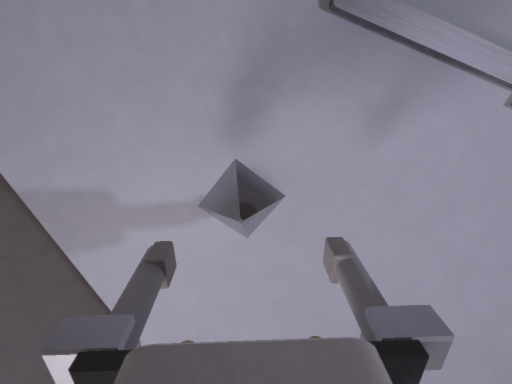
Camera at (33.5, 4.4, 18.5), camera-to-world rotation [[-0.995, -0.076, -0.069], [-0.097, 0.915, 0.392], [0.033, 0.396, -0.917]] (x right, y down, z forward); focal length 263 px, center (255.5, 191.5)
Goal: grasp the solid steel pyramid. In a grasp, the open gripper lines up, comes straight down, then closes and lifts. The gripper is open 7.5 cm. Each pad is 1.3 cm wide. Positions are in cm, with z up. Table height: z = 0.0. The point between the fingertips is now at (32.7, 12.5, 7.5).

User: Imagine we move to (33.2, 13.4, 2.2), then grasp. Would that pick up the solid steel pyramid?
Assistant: No.

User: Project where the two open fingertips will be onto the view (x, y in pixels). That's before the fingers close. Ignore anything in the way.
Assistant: (186, 217) and (293, 215)

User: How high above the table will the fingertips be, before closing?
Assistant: 2.2 cm

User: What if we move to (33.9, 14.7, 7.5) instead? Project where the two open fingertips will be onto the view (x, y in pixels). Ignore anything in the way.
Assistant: (152, 288) and (292, 284)

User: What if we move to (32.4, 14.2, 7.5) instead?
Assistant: (180, 280) and (322, 276)
